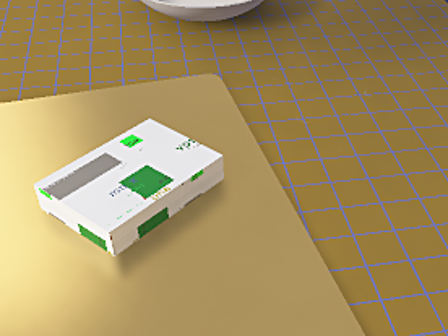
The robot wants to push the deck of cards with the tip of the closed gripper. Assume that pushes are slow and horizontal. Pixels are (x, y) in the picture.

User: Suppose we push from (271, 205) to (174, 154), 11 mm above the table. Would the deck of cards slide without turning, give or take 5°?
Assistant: No

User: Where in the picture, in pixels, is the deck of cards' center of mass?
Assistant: (133, 181)
